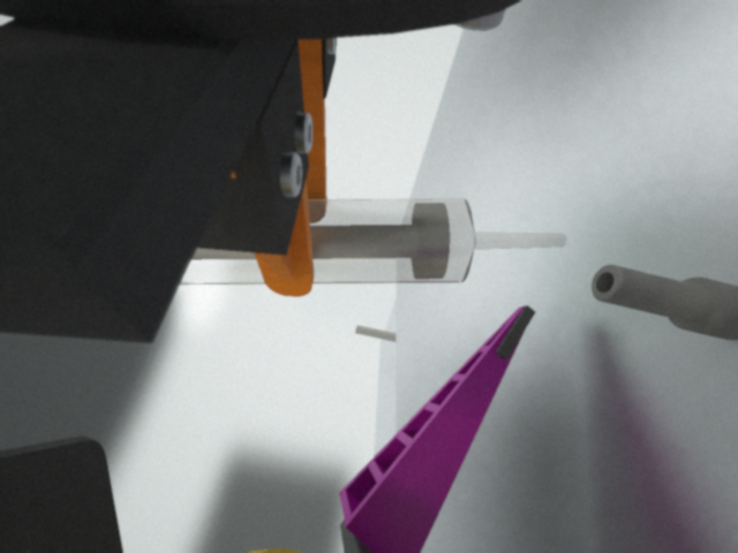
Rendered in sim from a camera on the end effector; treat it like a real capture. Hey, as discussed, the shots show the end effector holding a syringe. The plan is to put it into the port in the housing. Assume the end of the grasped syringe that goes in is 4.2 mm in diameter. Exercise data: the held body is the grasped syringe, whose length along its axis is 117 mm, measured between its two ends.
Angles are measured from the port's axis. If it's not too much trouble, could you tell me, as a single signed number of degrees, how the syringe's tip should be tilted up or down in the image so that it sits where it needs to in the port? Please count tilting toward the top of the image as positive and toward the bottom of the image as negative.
-14°

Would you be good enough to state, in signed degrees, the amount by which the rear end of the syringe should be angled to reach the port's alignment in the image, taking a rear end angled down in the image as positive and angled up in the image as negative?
-14°

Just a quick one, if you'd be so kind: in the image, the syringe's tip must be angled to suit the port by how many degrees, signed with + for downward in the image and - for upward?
+14°

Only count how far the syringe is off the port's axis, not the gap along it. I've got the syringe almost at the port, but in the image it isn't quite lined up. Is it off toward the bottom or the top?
top

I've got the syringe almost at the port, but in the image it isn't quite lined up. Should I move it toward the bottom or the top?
bottom

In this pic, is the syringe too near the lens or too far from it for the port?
Too far

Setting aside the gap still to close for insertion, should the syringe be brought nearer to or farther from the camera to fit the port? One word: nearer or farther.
nearer

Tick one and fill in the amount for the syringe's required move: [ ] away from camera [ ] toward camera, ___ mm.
Toward camera, 5.5 mm
